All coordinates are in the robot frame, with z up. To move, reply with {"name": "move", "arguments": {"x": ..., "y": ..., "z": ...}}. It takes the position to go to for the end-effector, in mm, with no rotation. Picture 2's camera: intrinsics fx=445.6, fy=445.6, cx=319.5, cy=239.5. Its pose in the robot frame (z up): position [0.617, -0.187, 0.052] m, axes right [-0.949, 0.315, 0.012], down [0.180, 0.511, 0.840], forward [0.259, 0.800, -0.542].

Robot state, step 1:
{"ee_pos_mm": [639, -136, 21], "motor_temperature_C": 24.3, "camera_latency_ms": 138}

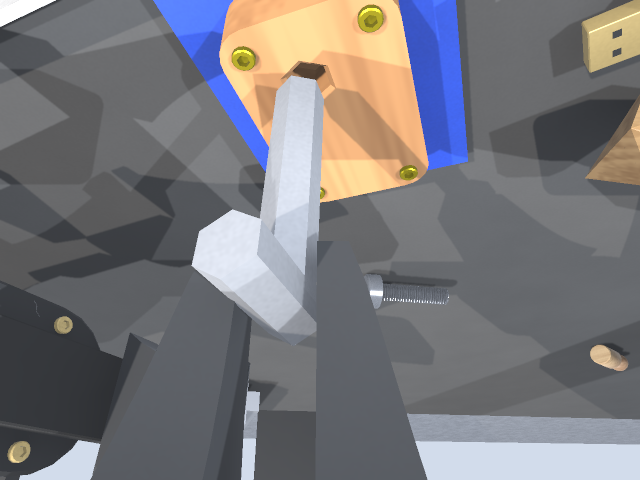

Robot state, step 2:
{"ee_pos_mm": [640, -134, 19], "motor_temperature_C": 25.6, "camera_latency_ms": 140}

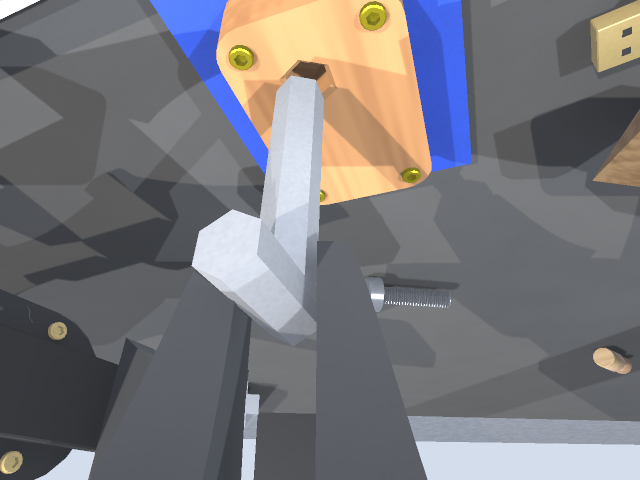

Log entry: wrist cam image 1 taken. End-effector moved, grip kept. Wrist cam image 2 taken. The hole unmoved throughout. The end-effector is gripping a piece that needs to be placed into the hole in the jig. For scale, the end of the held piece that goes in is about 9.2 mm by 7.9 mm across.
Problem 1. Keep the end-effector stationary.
{"name": "move", "arguments": {"x": 640, "y": -134, "z": 19}}
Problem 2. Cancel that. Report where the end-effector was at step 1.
[639, -136, 21]
